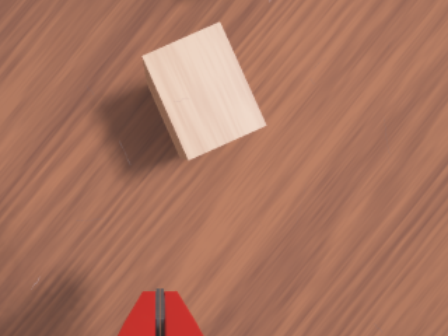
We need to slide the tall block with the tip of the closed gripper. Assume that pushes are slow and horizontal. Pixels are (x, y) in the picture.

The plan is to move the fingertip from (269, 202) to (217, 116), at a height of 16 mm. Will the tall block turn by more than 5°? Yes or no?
Yes
